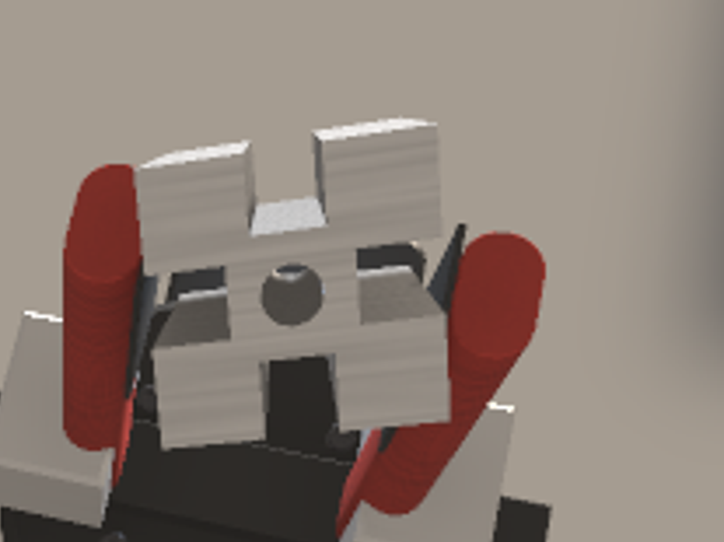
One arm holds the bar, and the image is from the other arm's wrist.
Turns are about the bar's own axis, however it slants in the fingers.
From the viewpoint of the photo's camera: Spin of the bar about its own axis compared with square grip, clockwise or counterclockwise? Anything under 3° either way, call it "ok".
counterclockwise
